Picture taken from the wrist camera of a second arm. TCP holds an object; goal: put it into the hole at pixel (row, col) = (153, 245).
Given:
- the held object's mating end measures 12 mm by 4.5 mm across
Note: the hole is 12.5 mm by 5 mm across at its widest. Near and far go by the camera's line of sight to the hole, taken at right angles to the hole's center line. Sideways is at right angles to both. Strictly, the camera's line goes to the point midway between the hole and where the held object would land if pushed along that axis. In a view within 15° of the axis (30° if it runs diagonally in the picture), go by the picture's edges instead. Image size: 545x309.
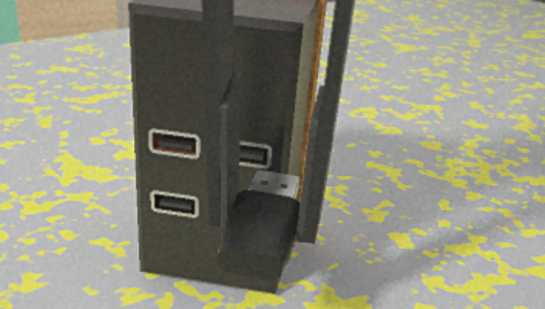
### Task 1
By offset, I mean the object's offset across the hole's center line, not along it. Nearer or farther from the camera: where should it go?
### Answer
nearer
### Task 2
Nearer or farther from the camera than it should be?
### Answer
farther
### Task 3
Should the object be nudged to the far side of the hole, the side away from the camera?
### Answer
No
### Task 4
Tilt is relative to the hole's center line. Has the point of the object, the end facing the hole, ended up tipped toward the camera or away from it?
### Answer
Toward the camera
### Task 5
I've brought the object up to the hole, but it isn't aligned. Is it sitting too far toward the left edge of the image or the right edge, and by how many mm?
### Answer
The right edge, 10.8 mm
